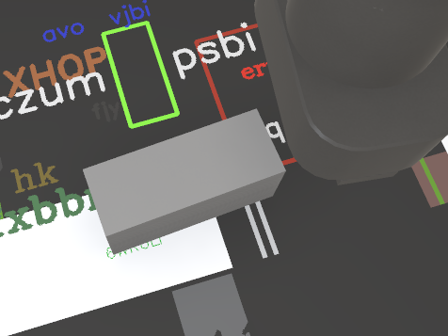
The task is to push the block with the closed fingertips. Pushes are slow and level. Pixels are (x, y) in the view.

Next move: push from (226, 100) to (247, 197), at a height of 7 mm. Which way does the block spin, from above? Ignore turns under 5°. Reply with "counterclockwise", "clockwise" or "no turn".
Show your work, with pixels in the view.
In the view, it goes mostly down.
The center of mass is at (183, 183). Projected to the push's height, it's at (182, 191).
The push's line passes right of the center of mass.
Pushing down, right of the center of mass, turns it clockwise.
Answer: clockwise
